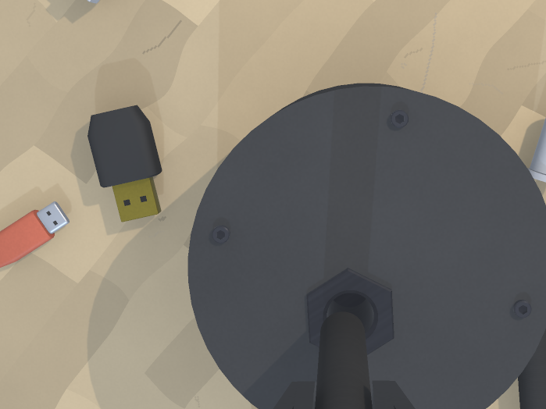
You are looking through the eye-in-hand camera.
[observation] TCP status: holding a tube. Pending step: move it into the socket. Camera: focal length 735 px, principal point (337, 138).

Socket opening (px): (350, 317)
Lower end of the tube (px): (342, 333)
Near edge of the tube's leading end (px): (341, 311)
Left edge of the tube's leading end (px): (320, 333)
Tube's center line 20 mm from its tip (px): (343, 364)
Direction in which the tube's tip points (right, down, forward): [0.00, -0.09, 1.00]
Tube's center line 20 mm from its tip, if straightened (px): (343, 364)
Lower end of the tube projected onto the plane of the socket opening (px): (342, 325)
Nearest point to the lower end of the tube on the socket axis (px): (350, 324)

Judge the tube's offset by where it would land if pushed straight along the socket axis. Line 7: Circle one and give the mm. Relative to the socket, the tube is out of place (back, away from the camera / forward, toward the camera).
Back, away from the camera, 2.3 mm

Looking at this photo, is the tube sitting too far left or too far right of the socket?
It's sitting too far left.

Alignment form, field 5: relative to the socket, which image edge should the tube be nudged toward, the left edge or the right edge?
Right edge
